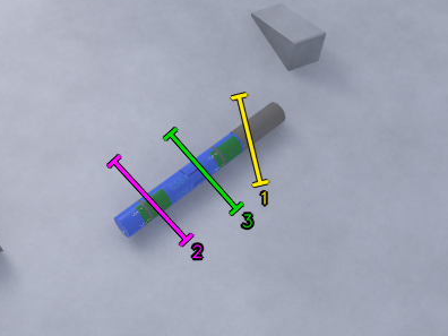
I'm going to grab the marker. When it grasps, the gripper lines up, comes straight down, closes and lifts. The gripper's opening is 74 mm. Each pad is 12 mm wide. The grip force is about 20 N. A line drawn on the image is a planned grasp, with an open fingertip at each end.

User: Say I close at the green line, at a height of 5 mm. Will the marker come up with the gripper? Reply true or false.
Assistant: true
